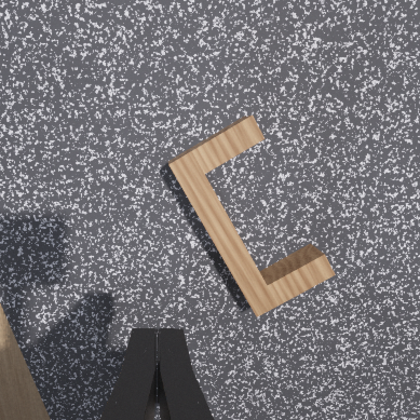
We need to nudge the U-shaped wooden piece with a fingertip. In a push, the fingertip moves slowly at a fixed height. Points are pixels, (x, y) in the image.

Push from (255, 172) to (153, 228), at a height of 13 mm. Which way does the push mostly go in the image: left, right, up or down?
left

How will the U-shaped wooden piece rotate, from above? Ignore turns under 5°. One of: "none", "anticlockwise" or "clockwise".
anticlockwise
